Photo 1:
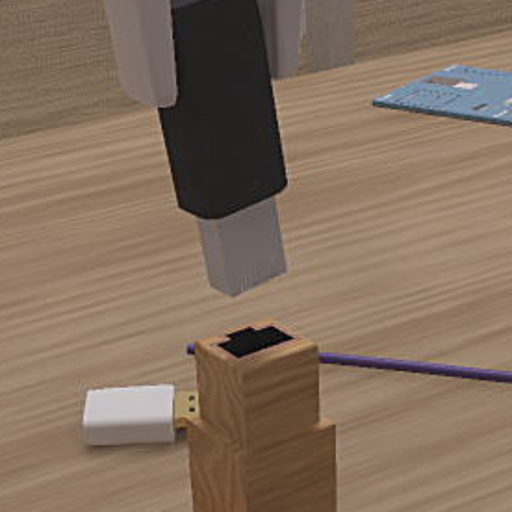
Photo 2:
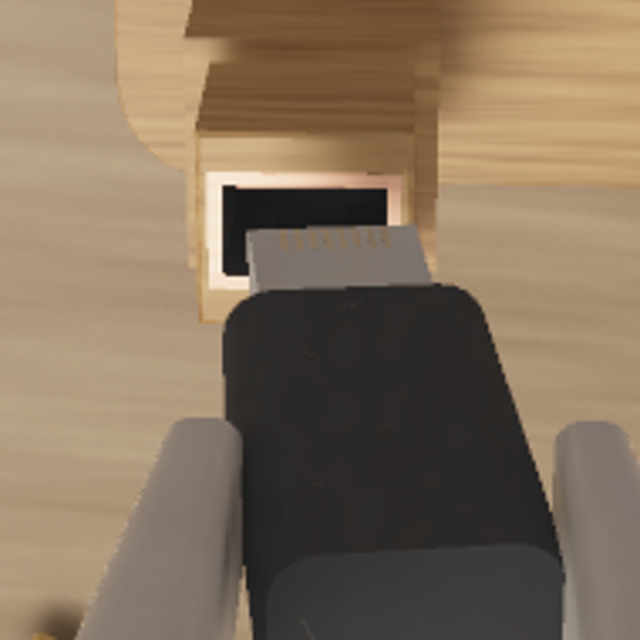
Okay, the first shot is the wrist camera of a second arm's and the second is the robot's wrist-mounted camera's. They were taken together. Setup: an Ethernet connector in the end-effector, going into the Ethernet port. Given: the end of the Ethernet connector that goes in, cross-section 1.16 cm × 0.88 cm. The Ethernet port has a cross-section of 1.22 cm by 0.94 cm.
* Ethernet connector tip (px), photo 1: [248, 280]
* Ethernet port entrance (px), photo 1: [255, 341]
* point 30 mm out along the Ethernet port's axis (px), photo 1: [246, 177]
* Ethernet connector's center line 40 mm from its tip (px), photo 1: [204, 44]
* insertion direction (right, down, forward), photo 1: [0.07, 0.85, 0.52]
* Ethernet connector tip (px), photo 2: [331, 269]
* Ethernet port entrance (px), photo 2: [304, 231]
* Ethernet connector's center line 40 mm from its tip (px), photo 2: [399, 563]
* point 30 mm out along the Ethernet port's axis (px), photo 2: [287, 407]
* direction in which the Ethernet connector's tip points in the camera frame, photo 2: [-0.17, -0.43, 0.89]
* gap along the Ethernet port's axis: 13.3 mm
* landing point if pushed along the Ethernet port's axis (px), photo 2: [336, 199]
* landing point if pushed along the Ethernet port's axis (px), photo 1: [252, 350]
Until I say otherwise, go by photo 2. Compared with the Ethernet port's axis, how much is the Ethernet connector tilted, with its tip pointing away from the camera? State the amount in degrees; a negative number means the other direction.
-1.1
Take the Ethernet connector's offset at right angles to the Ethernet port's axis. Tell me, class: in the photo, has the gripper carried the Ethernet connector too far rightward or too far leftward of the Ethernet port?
It has carried it too far rightward.
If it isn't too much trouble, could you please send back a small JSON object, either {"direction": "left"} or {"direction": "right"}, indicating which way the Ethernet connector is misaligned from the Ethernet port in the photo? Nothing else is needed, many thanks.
{"direction": "right"}
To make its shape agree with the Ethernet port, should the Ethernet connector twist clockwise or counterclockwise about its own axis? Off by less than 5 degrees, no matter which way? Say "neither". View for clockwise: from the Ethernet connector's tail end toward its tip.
neither
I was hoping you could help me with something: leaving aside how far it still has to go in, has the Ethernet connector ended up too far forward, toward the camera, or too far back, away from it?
forward
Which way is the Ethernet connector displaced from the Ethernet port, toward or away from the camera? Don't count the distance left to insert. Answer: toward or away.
toward
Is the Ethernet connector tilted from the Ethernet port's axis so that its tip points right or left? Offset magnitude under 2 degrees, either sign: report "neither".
left
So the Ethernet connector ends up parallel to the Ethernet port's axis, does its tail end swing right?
no
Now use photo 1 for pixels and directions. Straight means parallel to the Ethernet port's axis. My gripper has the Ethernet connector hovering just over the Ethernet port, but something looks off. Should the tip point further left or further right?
Further left.
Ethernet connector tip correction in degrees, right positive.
-6.9
